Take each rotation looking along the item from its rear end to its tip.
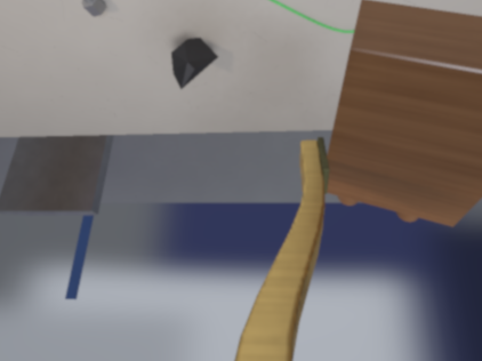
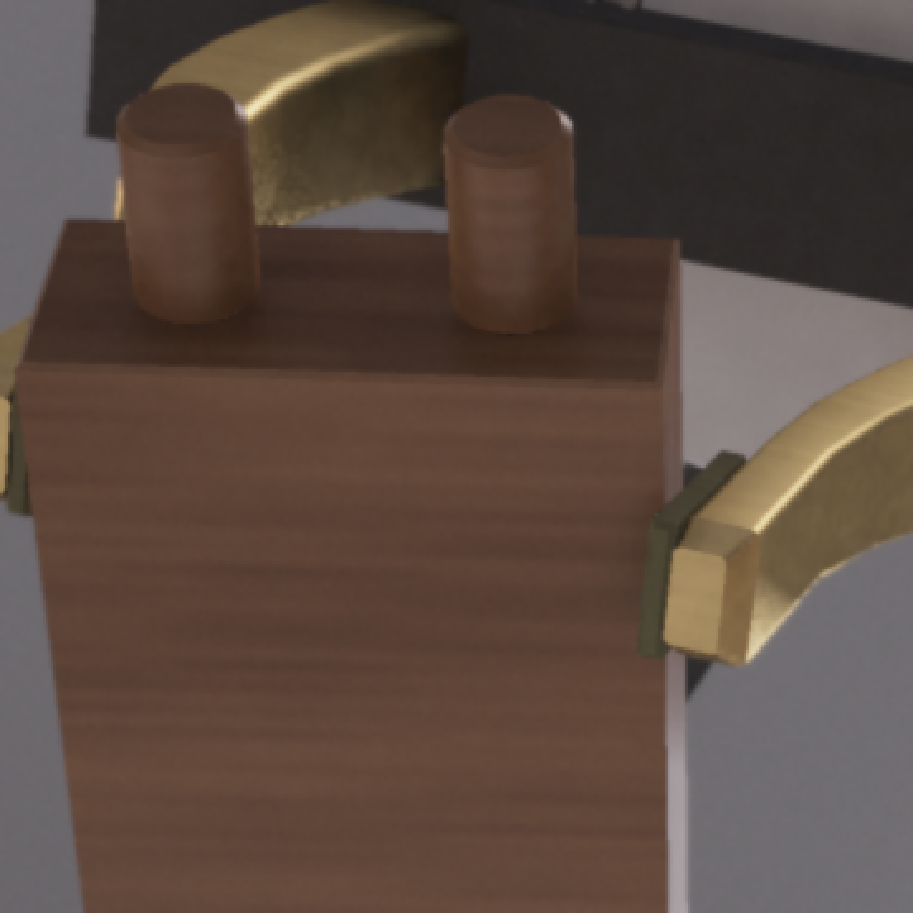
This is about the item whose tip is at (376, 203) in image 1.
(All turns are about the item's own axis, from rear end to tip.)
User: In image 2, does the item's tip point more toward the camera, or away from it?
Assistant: Toward
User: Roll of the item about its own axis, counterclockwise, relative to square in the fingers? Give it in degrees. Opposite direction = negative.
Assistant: -16
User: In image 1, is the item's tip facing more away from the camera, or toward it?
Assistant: Away
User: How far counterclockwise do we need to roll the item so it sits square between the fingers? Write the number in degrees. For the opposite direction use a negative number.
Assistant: 16
